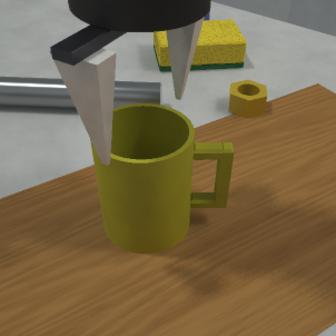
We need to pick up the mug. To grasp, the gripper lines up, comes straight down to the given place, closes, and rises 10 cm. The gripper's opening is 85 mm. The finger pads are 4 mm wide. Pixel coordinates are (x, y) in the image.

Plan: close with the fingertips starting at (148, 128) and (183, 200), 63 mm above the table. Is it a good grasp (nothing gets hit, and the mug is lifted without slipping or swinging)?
Yes
